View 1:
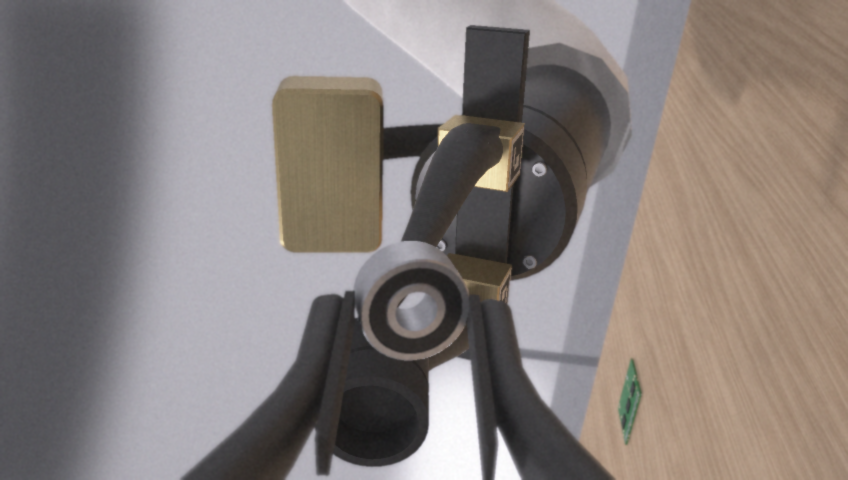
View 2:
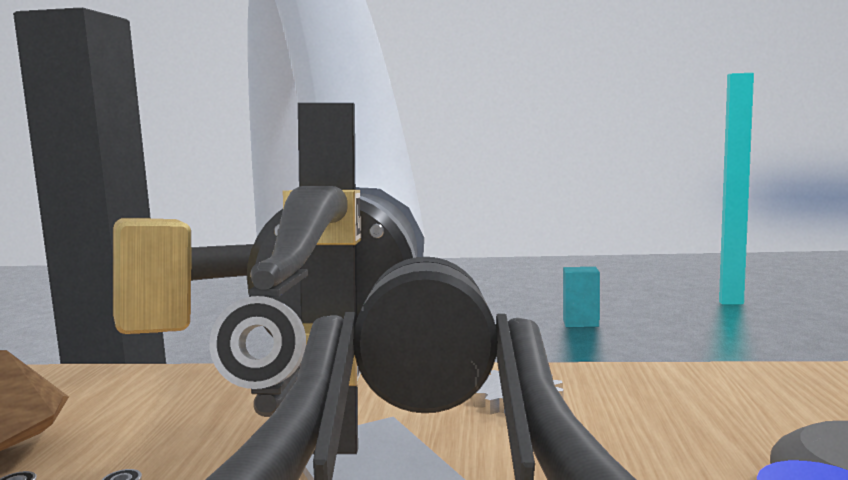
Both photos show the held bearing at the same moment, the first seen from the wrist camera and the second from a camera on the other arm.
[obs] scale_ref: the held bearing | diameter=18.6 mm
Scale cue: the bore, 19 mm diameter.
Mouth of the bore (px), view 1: [371, 423]
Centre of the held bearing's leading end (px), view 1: [406, 290]
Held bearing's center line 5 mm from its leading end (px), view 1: [412, 303]
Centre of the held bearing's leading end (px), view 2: [256, 342]
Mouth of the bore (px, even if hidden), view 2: [425, 316]
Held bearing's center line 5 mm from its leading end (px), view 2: [260, 342]
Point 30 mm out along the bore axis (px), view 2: [426, 292]
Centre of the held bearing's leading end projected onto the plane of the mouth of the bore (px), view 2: [249, 348]
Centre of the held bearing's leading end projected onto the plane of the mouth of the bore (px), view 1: [406, 275]
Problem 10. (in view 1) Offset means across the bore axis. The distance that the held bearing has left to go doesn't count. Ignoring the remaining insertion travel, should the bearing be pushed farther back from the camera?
Yes.
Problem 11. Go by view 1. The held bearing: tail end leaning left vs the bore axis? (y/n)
No
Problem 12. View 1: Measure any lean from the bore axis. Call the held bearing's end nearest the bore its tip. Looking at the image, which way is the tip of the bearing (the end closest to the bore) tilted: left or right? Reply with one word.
left
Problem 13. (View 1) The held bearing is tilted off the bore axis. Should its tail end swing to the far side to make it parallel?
Yes
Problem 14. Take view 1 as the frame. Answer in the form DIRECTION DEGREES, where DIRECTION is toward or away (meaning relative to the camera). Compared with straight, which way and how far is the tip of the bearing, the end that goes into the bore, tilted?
away 5
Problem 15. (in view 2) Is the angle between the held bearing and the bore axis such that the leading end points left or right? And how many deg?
Right, 4 degrees
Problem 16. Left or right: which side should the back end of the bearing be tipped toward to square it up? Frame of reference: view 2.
Right
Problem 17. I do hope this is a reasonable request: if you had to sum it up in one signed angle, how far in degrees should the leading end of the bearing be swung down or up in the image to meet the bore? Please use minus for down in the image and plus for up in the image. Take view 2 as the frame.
-13°
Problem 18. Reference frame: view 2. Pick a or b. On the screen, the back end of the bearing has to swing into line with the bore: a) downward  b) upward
b
